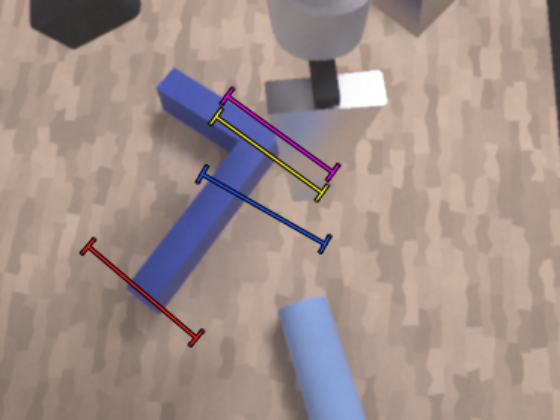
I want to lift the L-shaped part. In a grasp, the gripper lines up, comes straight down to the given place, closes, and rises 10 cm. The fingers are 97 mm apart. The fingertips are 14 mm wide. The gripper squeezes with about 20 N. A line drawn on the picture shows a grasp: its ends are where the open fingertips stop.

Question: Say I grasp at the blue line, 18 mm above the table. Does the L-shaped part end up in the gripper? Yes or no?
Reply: Yes
